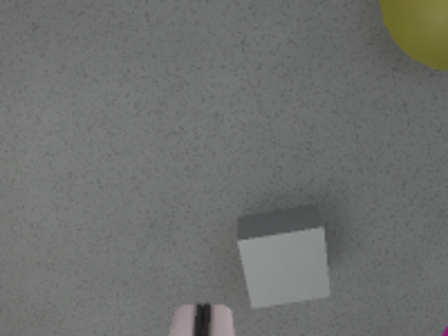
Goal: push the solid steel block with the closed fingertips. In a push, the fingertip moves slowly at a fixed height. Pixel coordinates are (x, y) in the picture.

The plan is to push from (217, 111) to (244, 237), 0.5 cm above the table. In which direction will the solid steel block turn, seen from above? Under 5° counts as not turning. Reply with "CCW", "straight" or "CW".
CCW

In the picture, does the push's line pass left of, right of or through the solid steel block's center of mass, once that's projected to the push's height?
Left of it

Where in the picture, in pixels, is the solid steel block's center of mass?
(284, 257)

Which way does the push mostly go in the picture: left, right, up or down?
down
